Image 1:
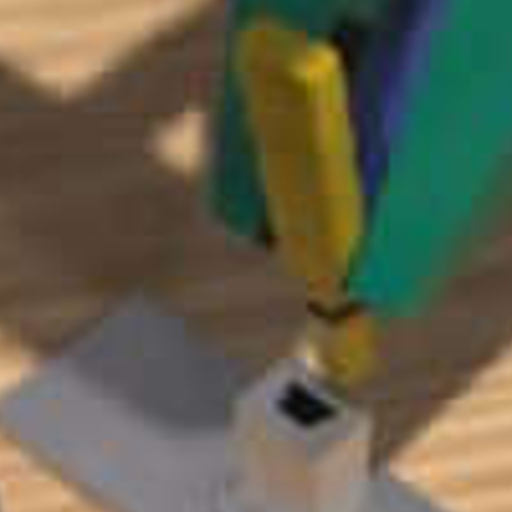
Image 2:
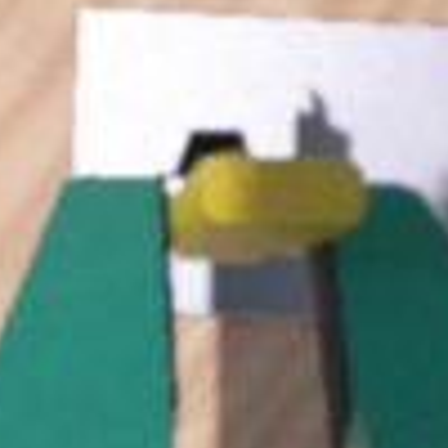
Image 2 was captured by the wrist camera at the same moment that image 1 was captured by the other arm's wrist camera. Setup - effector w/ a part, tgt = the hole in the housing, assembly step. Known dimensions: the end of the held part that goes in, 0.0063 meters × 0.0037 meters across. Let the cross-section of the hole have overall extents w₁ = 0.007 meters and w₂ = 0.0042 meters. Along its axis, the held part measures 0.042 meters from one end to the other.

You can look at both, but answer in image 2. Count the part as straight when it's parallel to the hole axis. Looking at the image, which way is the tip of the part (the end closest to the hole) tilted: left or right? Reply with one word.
left

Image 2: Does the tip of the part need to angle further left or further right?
Further right

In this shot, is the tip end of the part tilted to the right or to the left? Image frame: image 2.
It's tilted to the left.

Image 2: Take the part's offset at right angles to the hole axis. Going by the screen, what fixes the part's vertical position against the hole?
Bring it higher

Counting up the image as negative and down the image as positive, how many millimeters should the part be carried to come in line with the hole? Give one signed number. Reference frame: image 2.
-6.7 mm

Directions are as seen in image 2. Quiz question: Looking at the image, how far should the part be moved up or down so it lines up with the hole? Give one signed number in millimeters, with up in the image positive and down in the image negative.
+6.7 mm

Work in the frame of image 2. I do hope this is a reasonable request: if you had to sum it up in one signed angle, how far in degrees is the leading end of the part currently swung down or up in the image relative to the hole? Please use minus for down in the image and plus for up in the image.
-8.0°
